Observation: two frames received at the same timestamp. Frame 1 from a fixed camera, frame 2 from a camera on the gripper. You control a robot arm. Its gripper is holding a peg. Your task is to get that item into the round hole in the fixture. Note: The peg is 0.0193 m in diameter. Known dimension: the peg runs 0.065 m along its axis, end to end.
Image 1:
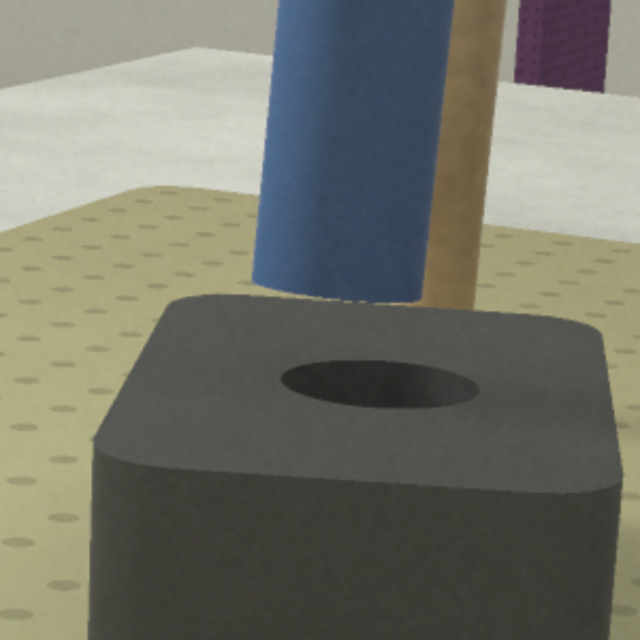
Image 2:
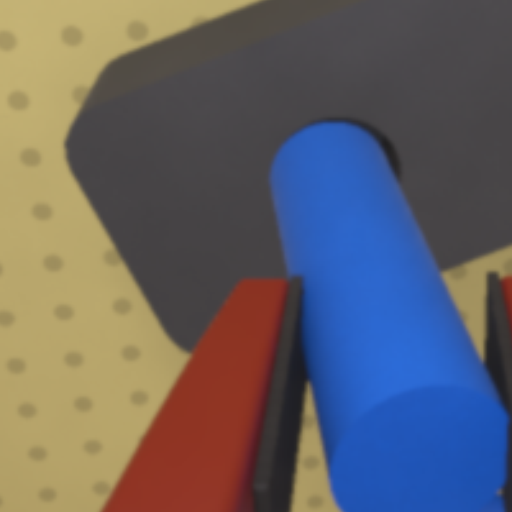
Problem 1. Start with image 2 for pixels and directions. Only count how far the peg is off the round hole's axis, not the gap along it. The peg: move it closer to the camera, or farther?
Farther

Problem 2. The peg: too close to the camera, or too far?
Too close

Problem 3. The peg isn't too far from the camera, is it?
No, it isn't.

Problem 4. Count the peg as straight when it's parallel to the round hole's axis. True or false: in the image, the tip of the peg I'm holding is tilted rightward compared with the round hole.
False

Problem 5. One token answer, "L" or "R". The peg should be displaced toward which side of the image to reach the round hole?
R

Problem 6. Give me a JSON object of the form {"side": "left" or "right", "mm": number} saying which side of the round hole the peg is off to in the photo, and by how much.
{"side": "left", "mm": 1.3}

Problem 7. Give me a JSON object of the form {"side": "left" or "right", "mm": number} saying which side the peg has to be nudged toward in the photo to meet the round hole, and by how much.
{"side": "right", "mm": 1.3}
